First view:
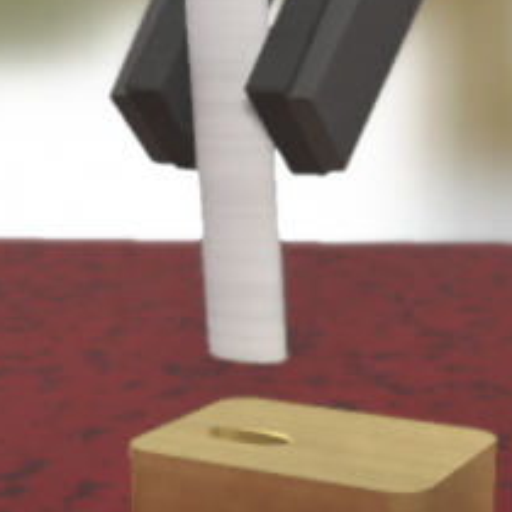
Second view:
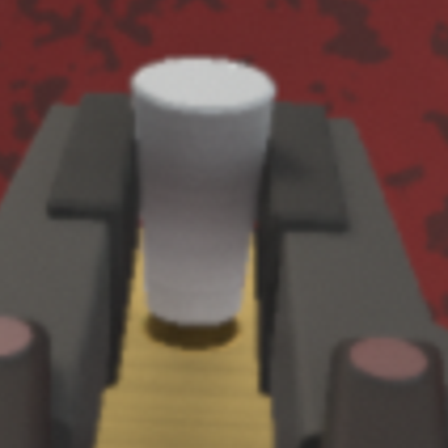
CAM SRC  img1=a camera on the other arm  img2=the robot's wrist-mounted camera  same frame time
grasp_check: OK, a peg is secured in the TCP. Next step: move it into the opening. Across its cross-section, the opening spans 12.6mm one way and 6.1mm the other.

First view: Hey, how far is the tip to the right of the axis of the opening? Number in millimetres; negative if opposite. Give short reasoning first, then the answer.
Tip at [247, 356], opening at [248, 435]
Gap along the axis ≈ 11.1 mm
Pushed straight in, it lands at [247, 435]
Its miss has a component of 0.6 px to the left
Scale that way ≈ 7.32 px/mm
Offset = 0.6 / 7.32 = 0.1 mm
=> -0.1
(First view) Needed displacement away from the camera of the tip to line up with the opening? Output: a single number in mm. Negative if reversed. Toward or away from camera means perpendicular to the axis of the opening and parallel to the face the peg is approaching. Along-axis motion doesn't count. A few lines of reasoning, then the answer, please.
The first view: tip at [247, 356], opening at [248, 435]
The second view: tip at [193, 305], opening at [191, 326]
Let g be the gap along the axis, d the offset away from the first view's camera, and s the offset to the right in the first view
s ≈ -0.1 mm
In the first view it looks 10.6 mm out along the axis: 0.96 g + 0.28 d = 10.6
In the second view it looks 2.6 mm out along the axis: 0.22 g - 0.85 d - 0.48 s = 2.6
Solving: g = 11.1 mm, d = -0.1 mm
=> 0.1
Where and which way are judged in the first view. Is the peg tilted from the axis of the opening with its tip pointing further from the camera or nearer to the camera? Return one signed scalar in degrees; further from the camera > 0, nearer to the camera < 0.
6
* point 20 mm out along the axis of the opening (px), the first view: [248, 291]
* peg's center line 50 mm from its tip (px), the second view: [203, 97]
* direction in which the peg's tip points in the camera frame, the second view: [0.04, 0.33, 0.94]
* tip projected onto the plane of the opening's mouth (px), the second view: [192, 325]
